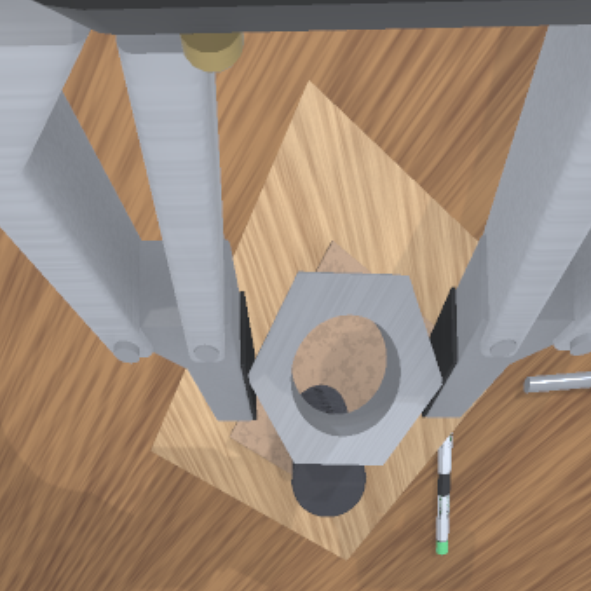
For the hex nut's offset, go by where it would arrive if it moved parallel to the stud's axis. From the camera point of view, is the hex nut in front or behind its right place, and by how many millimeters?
In front, 32.6 mm
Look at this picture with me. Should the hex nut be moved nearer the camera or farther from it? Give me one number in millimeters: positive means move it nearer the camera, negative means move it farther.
-32.6 mm
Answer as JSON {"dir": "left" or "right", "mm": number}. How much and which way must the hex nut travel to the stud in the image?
{"dir": "left", "mm": 8.7}
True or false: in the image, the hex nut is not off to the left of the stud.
True
